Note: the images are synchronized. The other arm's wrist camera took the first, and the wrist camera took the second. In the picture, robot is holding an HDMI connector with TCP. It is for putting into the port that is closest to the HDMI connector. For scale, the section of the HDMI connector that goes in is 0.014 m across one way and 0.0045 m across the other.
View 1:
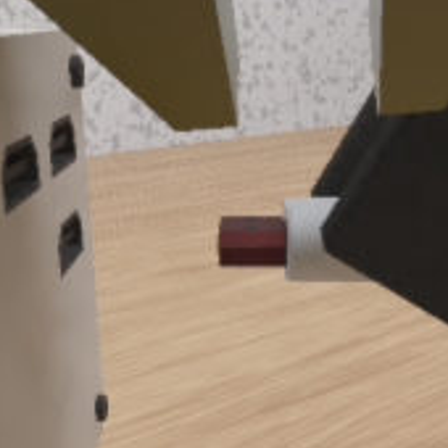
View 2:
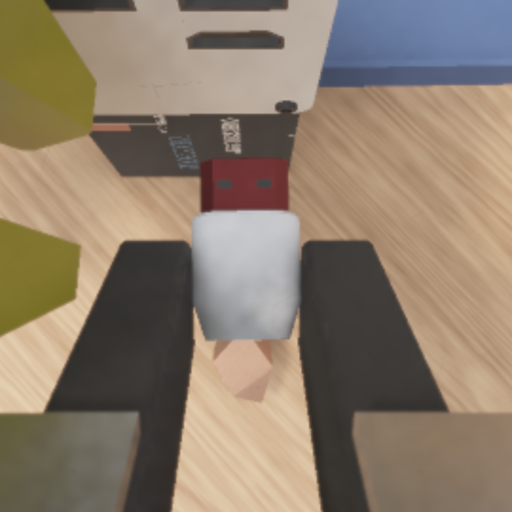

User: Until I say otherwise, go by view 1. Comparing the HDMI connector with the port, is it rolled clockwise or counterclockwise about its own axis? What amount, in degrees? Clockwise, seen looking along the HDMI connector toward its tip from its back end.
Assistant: clockwise, 1°

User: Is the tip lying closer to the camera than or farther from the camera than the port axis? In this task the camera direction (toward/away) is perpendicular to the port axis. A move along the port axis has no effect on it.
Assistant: farther

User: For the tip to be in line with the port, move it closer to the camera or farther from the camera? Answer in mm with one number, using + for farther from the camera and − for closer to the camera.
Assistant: -1

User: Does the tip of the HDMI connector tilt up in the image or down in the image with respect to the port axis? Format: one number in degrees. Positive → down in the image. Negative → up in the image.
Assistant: 0
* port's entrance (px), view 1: (70, 240)
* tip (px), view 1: (219, 239)
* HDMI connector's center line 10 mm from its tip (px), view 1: (291, 238)
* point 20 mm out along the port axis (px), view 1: (217, 240)
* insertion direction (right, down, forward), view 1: [-1.00, 0.00, 0.01]
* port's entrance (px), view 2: (235, 40)
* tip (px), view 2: (243, 161)
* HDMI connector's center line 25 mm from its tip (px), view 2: (247, 318)
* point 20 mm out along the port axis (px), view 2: (235, 159)
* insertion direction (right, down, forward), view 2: [0.00, -0.99, 0.12]
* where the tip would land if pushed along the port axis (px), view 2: (244, 40)
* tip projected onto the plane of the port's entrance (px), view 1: (73, 239)
